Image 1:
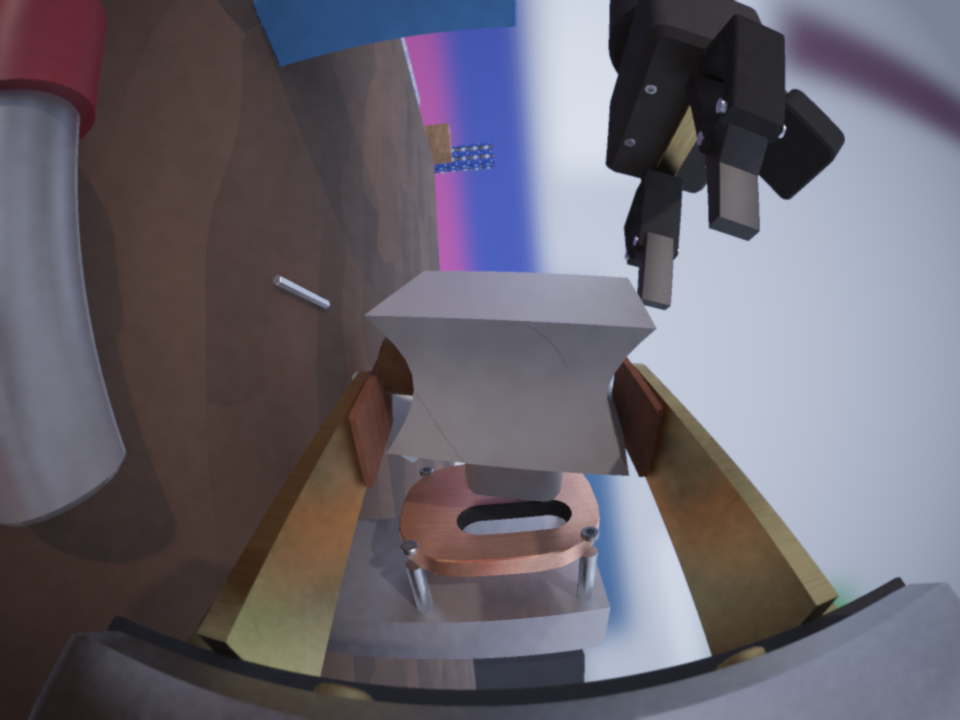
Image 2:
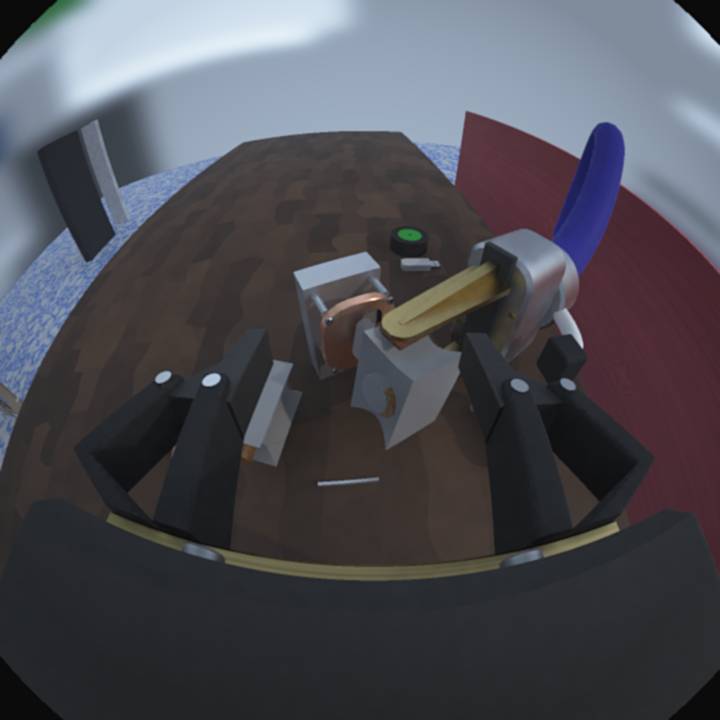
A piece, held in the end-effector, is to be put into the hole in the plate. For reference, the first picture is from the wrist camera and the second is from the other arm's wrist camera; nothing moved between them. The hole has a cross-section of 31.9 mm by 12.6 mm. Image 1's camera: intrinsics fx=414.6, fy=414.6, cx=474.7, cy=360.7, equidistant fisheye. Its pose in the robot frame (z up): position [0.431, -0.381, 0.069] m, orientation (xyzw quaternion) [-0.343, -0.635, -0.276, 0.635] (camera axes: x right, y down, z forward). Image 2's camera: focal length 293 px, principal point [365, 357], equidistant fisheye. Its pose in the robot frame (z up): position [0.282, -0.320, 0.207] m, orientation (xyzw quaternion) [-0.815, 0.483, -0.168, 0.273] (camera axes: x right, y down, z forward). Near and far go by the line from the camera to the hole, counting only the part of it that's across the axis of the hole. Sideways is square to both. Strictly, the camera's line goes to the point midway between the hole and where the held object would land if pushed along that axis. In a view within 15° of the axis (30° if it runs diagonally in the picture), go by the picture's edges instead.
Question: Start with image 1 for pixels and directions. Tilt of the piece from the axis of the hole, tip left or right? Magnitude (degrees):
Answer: 4° left
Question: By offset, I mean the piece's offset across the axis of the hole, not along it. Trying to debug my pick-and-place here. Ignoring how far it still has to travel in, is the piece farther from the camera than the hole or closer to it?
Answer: Farther
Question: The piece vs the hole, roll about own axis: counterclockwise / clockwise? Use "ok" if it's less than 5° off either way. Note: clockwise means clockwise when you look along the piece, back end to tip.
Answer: clockwise
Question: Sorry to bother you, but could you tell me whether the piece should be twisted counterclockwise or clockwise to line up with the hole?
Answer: Counterclockwise
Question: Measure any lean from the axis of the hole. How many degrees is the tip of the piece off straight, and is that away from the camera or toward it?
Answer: 9°, away from the camera
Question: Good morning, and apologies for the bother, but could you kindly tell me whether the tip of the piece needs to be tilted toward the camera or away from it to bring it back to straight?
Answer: Toward
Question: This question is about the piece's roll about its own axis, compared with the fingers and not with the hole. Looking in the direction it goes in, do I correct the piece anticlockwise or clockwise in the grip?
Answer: anticlockwise
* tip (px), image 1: [513, 487]
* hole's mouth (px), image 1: [514, 516]
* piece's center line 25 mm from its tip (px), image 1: [514, 419]
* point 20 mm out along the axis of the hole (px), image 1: [510, 457]
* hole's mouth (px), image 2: [371, 328]
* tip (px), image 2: [360, 336]
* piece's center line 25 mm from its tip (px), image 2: [385, 362]
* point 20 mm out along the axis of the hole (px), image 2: [387, 350]
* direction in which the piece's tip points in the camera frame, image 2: [-0.57, -0.62, 0.54]
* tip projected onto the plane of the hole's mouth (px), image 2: [357, 333]
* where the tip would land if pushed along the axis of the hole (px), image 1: [513, 497]
